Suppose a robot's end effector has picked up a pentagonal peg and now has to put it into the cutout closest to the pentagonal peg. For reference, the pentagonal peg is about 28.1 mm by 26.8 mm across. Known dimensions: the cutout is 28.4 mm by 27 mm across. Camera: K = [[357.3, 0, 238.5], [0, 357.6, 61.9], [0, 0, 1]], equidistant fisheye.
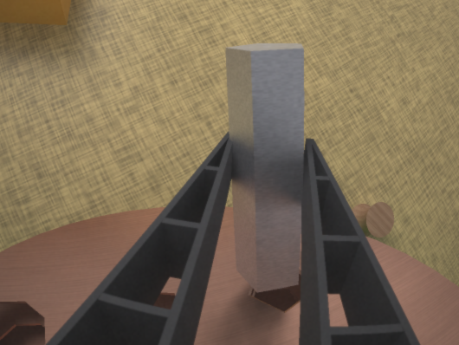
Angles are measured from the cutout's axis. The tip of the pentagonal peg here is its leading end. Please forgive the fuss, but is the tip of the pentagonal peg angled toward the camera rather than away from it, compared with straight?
Yes
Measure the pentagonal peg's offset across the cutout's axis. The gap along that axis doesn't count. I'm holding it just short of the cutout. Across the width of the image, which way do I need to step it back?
To the right.
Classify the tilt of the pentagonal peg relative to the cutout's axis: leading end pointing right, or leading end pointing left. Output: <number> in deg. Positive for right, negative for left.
7
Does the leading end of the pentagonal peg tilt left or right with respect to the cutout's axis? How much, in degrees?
7 degrees right
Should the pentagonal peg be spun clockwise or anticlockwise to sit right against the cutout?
anticlockwise
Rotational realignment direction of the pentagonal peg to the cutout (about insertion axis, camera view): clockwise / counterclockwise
counterclockwise
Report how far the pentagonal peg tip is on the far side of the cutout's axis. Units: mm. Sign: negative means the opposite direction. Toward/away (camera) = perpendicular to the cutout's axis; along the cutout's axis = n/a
-3.6
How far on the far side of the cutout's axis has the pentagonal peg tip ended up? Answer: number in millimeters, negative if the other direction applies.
-3.6
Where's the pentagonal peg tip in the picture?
(270, 271)
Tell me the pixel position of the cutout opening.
(280, 284)
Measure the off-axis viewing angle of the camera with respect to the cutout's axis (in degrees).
35
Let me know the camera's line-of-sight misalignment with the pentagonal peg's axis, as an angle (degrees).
49
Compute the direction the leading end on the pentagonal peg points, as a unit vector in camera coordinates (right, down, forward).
[0.04, 0.99, 0.13]
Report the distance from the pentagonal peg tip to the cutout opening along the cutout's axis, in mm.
14.6
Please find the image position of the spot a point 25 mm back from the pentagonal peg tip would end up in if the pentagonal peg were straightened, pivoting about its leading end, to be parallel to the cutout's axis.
(276, 234)
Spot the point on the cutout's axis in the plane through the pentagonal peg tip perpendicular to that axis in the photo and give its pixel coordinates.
(283, 266)
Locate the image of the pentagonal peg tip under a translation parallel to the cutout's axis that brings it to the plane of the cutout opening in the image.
(267, 289)
